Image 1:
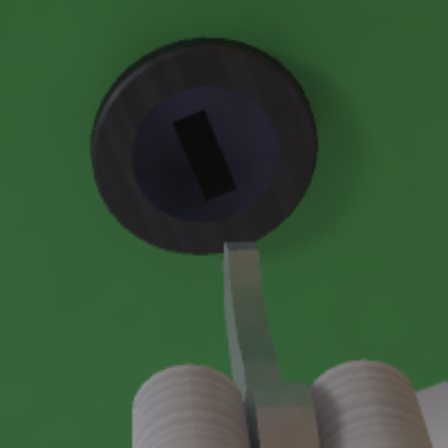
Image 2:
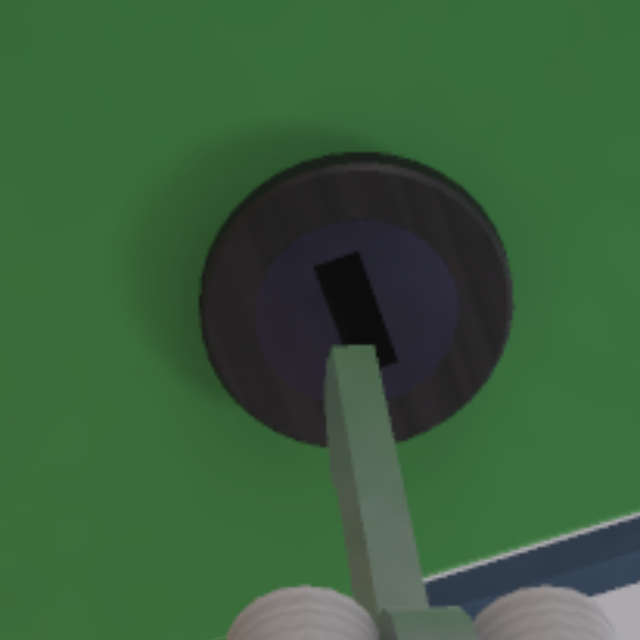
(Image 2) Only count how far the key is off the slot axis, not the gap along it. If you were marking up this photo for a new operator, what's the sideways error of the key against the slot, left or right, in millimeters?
Left, 1.2 mm
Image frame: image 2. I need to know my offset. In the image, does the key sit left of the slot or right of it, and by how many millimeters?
Left of it, 1.2 mm
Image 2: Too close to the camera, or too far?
Too close.
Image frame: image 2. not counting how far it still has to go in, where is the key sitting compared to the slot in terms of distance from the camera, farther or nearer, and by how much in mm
nearer, 2.9 mm
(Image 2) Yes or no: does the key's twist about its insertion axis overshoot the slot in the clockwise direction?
Yes
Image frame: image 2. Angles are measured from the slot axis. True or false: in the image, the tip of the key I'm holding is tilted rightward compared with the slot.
False
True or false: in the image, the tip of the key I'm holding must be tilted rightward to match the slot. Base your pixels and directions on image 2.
True
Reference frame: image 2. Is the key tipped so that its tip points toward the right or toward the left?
Its tip points toward the left.
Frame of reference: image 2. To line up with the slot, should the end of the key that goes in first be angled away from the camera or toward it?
away
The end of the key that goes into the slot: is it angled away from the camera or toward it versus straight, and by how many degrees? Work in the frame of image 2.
Toward the camera, 2°
